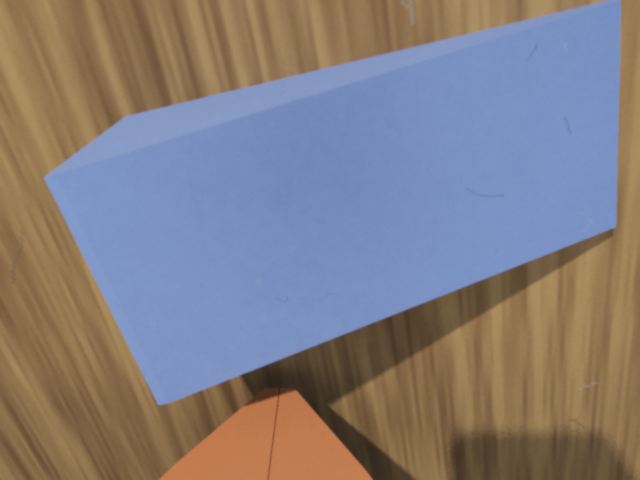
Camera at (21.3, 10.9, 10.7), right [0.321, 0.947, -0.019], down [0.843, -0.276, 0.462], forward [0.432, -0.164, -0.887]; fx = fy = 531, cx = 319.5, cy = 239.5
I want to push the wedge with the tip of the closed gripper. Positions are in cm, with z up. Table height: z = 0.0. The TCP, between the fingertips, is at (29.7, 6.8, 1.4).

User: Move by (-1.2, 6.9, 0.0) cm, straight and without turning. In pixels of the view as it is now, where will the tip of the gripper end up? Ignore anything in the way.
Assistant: (574, 291)

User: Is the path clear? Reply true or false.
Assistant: true

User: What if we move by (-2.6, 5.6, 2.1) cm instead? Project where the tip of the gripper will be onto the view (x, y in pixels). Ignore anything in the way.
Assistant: (530, 312)

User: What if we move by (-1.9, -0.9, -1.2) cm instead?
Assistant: (223, 324)

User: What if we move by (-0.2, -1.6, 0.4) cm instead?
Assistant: (211, 431)
